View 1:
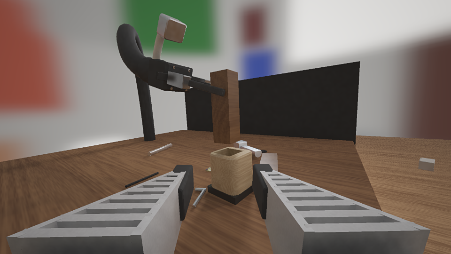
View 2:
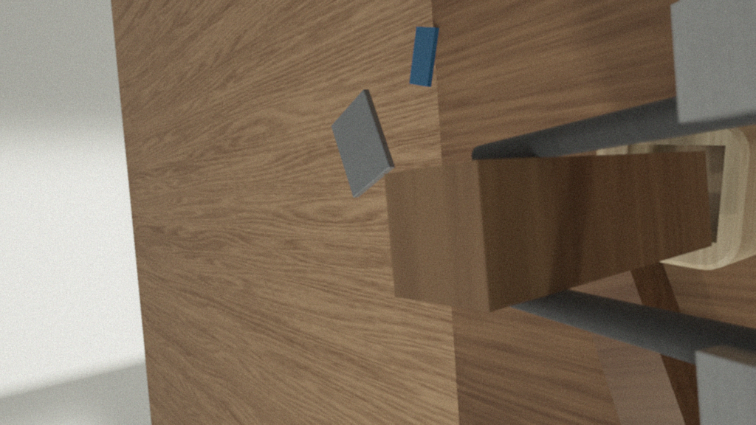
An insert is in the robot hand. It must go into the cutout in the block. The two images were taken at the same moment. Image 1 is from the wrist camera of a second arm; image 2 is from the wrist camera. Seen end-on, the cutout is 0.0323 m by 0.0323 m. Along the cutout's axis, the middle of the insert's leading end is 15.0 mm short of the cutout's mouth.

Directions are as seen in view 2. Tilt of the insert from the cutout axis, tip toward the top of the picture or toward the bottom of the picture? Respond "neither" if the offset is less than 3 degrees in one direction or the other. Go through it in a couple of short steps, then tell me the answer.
Tip at [659, 200]
50 mm back along its center line: [572, 214]
If it were straight, that would be at [572, 214]
The difference has a component of 0.0 px toward the bottom of the picture
At about 3.66 px/mm, that's 0.0 / 3.66 = 0.0 mm
Its rear end leans asin(0.0 / 50) = 0° that way
So: neither

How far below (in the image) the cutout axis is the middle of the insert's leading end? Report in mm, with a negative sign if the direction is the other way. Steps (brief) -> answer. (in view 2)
Tip at [659, 200], cutout at [669, 190]
Gap along the axis ≈ 15.0 mm
Pushed straight in, it lands at [680, 197]
Its miss has a component of 8.2 px toward the bottom of the picture
Scale that way ≈ 2.86 px/mm
Offset = 8.2 / 2.86 = 2.9 mm
So: 2.9

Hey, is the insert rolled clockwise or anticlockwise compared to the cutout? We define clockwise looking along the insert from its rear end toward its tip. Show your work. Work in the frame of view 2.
Across its tip, its midline runs from [656, 156] to [662, 245]
Matched to the cutout, that would run from [663, 156] to [656, 244]
So it's rolled about 8° anticlockwise
So: Anticlockwise

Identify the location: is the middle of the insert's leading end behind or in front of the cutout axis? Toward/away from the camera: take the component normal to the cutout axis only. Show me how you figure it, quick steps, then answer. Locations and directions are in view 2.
View 2: tip at [659, 200], cutout at [669, 190]
View 1: tip at [227, 141], cutout at [228, 151]
Let g be the gap along the axis, d the offset away from view 2's camera, and s the offset downward in view 2
s ≈ 2.9 mm
In view 2 it looks 3.3 mm out along the axis: 0.41 g + 0.91 d - 0.02 s = 3.3
In view 1 it looks 15.5 mm out along the axis: 0.96 g - 0.13 d + 0.24 s = 15.5
Solving: g = 15.0 mm, d = -3.1 mm
So: In front
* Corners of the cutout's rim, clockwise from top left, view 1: [213, 152], [227, 147], [243, 150], [229, 156]
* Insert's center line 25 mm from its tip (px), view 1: [226, 125]
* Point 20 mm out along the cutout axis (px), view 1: [228, 138]
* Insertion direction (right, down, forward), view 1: [0.05, 0.99, 0.12]
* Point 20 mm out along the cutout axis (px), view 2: [641, 194]
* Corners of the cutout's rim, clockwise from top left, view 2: [627, 144], [725, 145], [716, 243], [622, 229]
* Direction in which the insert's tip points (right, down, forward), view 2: [0.80, -0.09, 0.59]
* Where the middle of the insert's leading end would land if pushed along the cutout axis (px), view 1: [227, 151]

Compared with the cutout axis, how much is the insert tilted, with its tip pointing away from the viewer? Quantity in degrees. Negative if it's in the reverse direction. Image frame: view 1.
0
